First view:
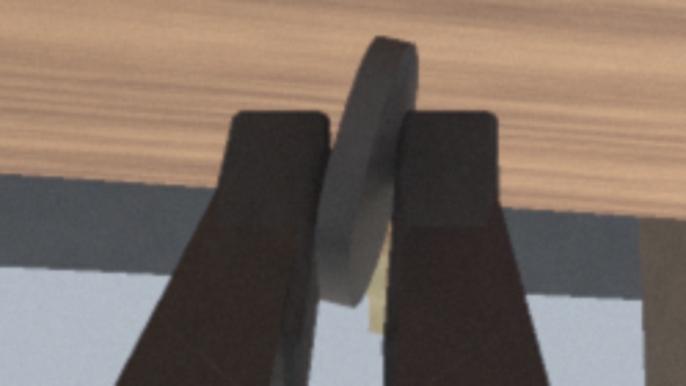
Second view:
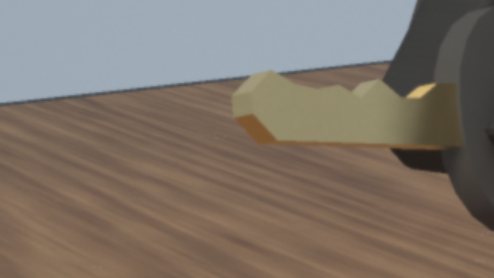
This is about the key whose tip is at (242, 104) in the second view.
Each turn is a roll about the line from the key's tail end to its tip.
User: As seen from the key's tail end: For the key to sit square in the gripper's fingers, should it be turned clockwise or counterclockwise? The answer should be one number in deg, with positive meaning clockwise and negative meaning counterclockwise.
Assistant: -14
